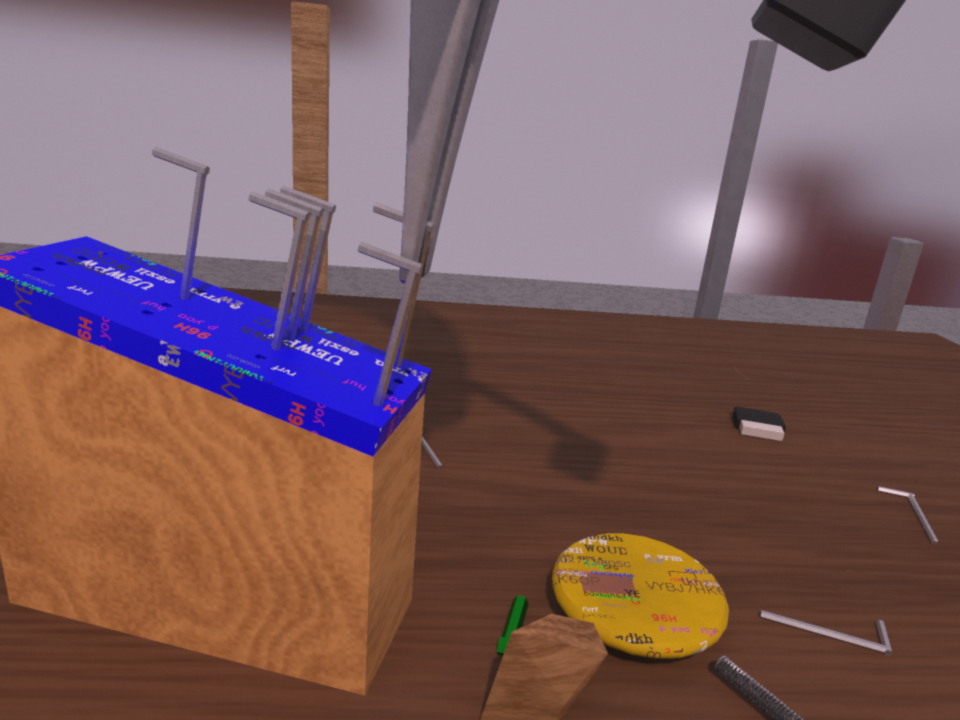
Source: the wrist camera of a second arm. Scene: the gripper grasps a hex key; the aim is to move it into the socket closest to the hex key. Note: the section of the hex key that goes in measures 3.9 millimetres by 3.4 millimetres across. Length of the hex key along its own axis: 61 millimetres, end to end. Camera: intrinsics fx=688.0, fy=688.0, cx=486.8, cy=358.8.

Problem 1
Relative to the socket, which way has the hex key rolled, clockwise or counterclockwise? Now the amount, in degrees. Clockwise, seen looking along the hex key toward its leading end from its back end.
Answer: Can't tell exactly from this view: probably between 28° clockwise and 19° counterclockwise. A closer look or another angle would help.

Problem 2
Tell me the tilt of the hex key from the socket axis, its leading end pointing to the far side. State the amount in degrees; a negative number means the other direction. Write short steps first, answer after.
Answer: If it were straight, the hex key would be seen about 65° from end-on
It's seen about 58° from end-on
Its back end leans 65 - 58 = 7° to the near side, so its leading end points to the far side
Final answer: 7

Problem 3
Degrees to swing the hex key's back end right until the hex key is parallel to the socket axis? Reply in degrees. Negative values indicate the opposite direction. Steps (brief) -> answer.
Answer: Leading end at (396, 364)
50 mm back along its center line: (422, 249)
If it were straight, that would be at (429, 246)
The difference has a component of 6.0 px left
At about 2.76 px/mm, that's 6.0 / 2.76 = 2.2 mm
Its back end leans asin(2.2 / 50) = 3° that way, so its leading end points right
Final answer: 3

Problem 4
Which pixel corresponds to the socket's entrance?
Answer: (398, 381)

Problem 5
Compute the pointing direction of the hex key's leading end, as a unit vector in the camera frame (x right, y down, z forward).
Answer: [-0.25, 0.83, 0.49]

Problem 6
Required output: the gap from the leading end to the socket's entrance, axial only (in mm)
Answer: 7.0 mm

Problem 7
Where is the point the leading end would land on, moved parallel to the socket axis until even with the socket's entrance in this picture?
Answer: (392, 379)

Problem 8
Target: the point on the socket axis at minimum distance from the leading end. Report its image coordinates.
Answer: (403, 366)
